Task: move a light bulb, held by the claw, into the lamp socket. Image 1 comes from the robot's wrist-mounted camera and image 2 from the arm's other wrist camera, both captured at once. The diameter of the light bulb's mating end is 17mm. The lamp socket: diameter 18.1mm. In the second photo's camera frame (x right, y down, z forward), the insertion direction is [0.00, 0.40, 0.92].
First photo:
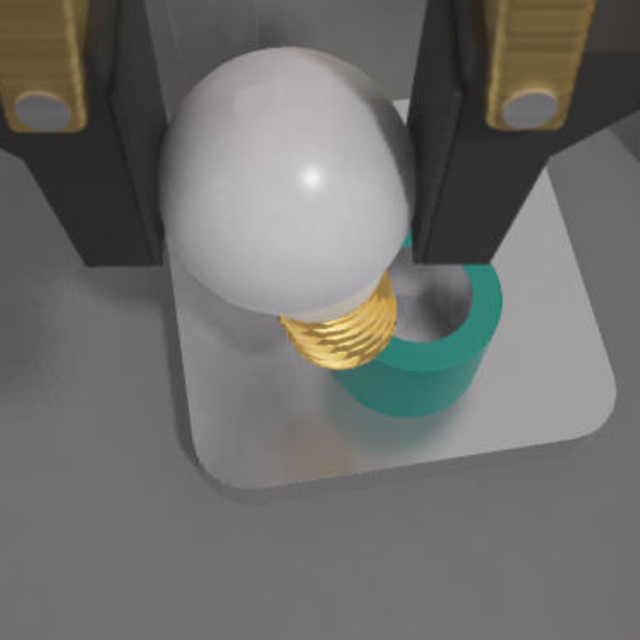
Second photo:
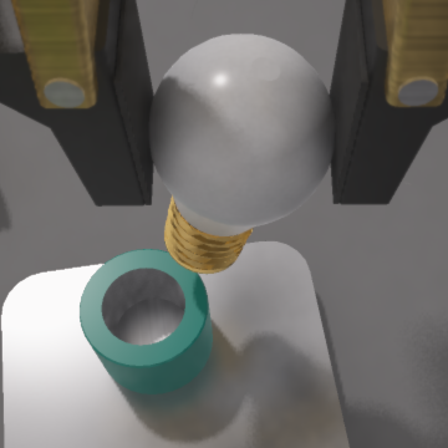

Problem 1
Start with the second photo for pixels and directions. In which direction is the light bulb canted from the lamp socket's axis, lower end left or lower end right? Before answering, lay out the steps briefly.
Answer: Lower end at [203, 239]
50 mm back along its center line: [265, 71]
If it were straight, that would be at [181, 67]
The difference has a component of 80.4 px right
At about 7.07 px/mm, that's 80.4 / 7.07 = 11.4 mm
Its top leans asin(11.4 / 50) = 13° that way, so its lower end points left
Answer: left

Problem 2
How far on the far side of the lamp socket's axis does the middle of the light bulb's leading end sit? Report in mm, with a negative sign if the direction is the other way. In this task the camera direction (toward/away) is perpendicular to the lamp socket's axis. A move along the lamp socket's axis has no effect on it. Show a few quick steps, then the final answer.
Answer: The second photo: lower end at [203, 239], lamp socket at [143, 305]
The first photo: lower end at [343, 321], lamp socket at [418, 293]
Let g be the gap along the axis, d the offset away from the second photo's camera, and s the offset to the right in the second photo
s ≈ 15.3 mm
In the second photo it looks 8.8 mm out along the axis: 0.41 g + 0.9 d - 0.12 s = 8.8
In the first photo it looks -6.7 mm out along the axis: 0.5 g - 0.75 d - 0.43 s = -6.7
Solving: g = 10.4 mm, d = 7.1 mm
Answer: 7.1
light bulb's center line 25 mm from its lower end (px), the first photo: [307, 234]
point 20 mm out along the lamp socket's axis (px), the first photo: [436, 226]
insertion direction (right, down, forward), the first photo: [-0.01, 0.38, 0.92]
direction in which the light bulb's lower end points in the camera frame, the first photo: [0.23, 0.36, 0.90]
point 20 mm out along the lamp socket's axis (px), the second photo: [128, 264]
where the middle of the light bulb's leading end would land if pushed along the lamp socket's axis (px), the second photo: [205, 261]
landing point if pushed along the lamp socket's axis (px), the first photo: [340, 350]

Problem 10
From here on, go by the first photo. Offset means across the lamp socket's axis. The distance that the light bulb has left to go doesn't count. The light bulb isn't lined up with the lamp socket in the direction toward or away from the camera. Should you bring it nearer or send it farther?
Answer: Farther

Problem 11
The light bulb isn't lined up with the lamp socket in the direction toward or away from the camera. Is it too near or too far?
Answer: Too near

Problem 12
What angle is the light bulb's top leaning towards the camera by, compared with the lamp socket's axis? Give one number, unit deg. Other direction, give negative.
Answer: 3

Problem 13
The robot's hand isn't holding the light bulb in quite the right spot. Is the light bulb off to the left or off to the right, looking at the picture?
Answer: It's off to the left.

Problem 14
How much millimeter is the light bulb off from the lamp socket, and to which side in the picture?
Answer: 10.7 mm to the left

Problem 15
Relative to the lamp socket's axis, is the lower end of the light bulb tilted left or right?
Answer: right

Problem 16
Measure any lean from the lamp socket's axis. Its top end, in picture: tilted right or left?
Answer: left
